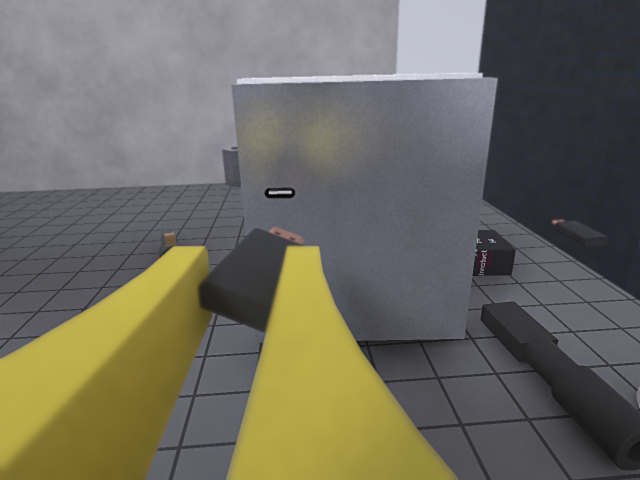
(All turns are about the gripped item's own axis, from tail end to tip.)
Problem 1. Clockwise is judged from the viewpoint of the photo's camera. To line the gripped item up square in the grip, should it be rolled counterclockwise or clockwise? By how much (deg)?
counterclockwise, 18°
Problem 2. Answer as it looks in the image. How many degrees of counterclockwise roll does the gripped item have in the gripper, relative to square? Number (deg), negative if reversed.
-18
